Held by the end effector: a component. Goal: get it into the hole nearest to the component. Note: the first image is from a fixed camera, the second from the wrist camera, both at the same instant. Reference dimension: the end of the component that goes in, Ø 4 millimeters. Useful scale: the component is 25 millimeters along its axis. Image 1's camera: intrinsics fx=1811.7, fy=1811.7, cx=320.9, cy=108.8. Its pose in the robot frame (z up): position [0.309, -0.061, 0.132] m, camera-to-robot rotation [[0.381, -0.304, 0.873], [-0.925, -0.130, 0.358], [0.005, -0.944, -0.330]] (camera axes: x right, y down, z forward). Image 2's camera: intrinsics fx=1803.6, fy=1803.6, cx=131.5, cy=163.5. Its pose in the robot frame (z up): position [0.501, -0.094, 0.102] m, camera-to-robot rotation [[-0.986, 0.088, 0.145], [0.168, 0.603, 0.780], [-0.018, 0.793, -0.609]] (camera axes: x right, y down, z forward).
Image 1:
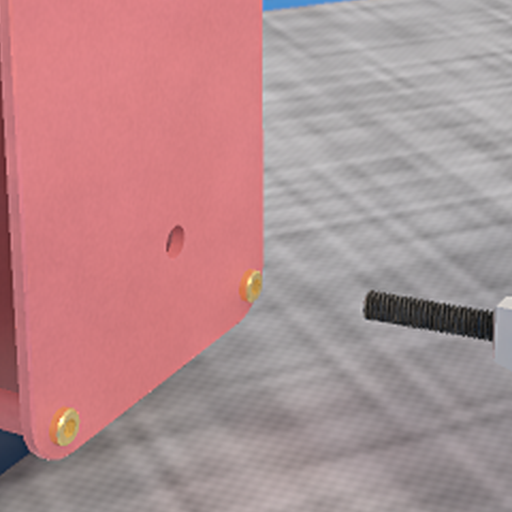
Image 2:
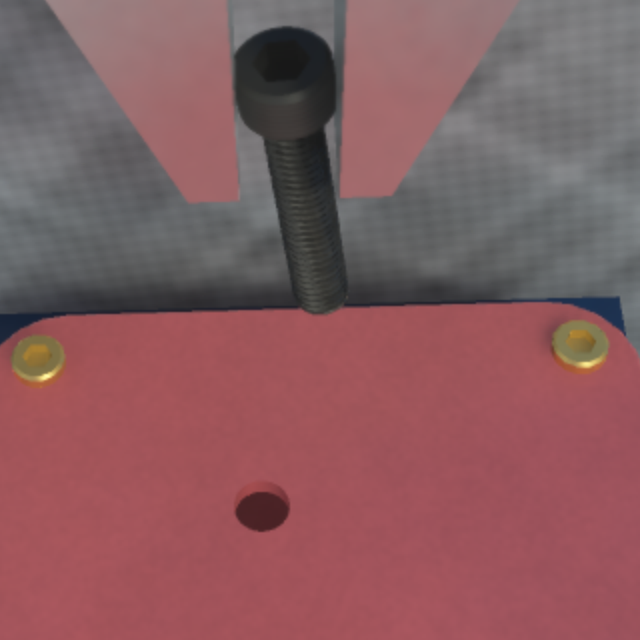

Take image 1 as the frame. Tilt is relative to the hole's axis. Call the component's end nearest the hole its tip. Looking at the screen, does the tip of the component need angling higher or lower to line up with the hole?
Higher
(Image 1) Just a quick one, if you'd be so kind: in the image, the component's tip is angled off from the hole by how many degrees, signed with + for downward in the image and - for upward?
+3°
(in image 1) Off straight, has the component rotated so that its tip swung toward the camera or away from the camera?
Toward the camera
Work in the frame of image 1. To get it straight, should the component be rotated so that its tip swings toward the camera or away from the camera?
Away from the camera
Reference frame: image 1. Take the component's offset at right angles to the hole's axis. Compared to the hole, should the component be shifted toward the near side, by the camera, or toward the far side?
Toward the far side, 4 mm.
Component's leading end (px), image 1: (368, 304)
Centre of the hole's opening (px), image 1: (175, 242)
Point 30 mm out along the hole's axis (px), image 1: (370, 285)
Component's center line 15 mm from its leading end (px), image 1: (480, 324)
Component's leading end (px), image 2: (321, 293)
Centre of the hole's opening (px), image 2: (261, 506)
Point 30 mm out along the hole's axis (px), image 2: (252, 314)
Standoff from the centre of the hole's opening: 32 mm
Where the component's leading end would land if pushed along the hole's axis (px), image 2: (320, 502)
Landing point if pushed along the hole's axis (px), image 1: (156, 256)
